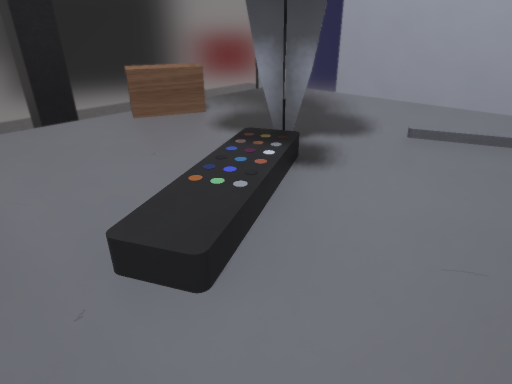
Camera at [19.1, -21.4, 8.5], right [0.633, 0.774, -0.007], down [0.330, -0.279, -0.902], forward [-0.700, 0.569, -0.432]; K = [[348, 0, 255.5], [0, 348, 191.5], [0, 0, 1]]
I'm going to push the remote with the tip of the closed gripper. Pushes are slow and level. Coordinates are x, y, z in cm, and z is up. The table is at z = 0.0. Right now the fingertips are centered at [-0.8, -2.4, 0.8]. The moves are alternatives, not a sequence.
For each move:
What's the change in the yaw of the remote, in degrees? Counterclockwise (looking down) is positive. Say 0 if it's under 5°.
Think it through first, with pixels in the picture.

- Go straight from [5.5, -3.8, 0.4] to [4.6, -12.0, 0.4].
Center of mass: [233, 180]
Path: [333, 160] to [222, 190]
The line of the push goes through the center of mass.
The fingertip meets that side 52° from head-on, so it slides along it, and the force ends up right of the center of mass.
That turns it counterclockwise.
Answer: 12

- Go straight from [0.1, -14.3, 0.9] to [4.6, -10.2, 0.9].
Center of mass: [233, 180]
Path: [147, 168] to [248, 174]
Looking along the push, its line passes 0.9 cm left of the center of mass.
Pushing on the left turns it clockwise.
Answer: -23

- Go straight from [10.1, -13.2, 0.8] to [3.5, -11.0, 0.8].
Center of mass: [233, 180]
Path: [273, 233] to [225, 173]
Looking along the push, its line passes 0.1 cm left of the center of mass.
The fingertip meets that side 51° from head-on, so it slides along it, and the force ends up left of the center of mass.
That turns it clockwise.
Answer: -15

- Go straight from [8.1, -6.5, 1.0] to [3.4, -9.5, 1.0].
Center of mass: [233, 180]
Path: [338, 174] to [245, 164]
Looking along the push, its line passes 2.3 cm right of the center of mass.
Pushing on the right turns it counterclockwise.
Answer: 20

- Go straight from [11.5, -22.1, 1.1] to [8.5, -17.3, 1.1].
Center of mass: [233, 180]
Path: [30, 380] to [162, 247]
The line of the push goes through the center of mass.
That leaves almost no lever to turn it.
Answer: 0

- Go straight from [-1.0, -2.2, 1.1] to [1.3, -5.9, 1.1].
Center of mass: [233, 180]
Path: [283, 126] to [267, 142]
The line of the push goes through the center of mass.
That leaves almost no lever to turn it.
Answer: 0

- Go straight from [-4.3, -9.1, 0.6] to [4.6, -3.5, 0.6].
Center of mass: [233, 180]
Path: [188, 139] to [326, 153]
Looking along the push, its line passes 6.7 cm left of the center of mass.
Pushing on the left turns it clockwise.
Answer: -37

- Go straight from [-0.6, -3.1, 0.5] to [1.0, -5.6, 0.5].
Center of mass: [233, 180]
Path: [278, 136] to [267, 147]
Looking along the push, its line passes 0.1 cm right of the center of mass.
That leaves almost no lever to turn it.
Answer: 0
